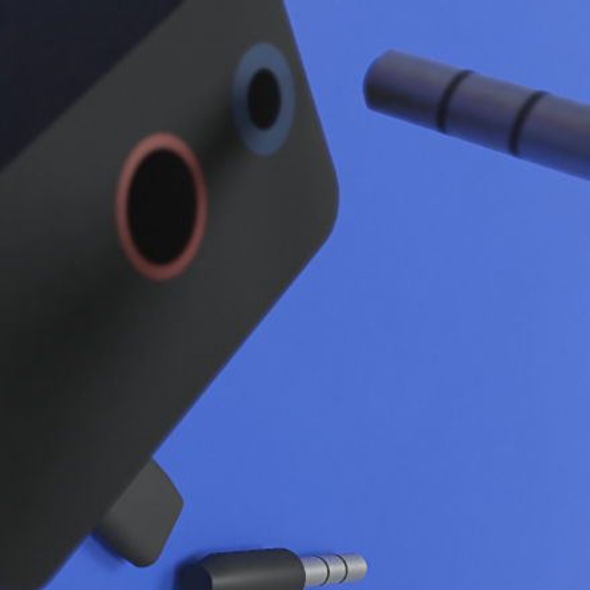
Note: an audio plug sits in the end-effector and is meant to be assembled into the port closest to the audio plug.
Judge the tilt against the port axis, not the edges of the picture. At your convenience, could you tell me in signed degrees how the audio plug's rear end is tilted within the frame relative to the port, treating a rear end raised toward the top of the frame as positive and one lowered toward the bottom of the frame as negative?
-20°
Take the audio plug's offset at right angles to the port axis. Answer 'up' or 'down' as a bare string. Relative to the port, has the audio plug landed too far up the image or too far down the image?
up
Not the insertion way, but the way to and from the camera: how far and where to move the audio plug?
5 mm closer to the camera
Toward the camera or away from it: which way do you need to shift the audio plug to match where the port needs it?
Toward
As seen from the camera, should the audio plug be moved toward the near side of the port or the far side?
near
